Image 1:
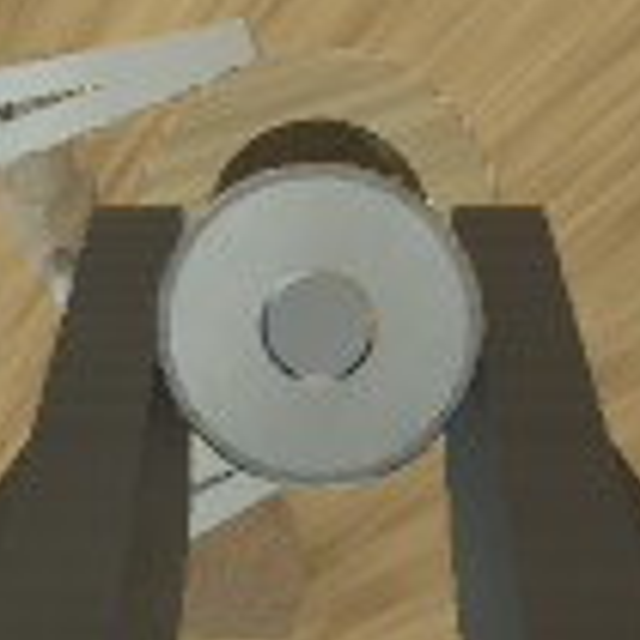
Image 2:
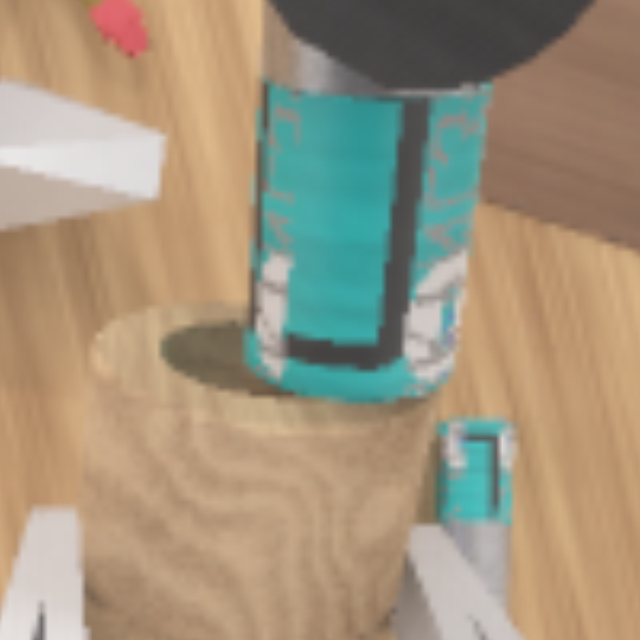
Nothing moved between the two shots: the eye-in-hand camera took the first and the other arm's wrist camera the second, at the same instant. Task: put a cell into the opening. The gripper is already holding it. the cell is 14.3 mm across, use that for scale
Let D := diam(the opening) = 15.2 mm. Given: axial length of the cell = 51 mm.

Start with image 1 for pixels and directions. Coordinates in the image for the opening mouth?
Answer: (318, 231)

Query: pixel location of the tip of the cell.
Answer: (318, 320)

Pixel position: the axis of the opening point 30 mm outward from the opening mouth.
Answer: (351, 251)

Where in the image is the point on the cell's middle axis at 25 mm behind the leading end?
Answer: (318, 322)

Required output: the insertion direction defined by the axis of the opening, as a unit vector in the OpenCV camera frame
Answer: [-0.04, -0.06, 1.00]

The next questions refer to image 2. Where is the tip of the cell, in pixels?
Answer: (348, 363)

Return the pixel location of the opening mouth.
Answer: (264, 357)

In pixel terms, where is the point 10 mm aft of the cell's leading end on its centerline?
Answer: (360, 223)

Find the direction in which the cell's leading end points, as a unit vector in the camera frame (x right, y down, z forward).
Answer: [0.02, 0.87, 0.50]

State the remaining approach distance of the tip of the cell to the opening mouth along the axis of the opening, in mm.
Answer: 0.7 mm

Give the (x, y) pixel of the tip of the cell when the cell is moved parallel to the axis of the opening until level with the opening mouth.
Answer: (346, 372)

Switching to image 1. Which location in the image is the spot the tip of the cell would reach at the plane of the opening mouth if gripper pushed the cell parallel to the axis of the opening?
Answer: (317, 319)

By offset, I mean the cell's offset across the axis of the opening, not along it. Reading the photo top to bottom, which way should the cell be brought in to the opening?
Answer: Toward the top

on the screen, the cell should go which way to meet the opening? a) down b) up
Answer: b

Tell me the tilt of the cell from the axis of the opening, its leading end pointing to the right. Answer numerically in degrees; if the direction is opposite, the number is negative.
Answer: +3.4

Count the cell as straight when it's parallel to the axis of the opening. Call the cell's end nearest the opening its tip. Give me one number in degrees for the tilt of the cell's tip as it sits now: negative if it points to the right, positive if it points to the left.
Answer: -3.4°

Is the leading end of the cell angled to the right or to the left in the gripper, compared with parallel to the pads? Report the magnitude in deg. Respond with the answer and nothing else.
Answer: 0.0 degrees

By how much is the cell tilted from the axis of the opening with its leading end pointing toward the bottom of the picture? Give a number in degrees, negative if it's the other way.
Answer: +4.1

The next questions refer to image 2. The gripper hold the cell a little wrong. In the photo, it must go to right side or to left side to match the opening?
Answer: Left side

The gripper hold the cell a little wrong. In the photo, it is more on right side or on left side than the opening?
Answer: Right side
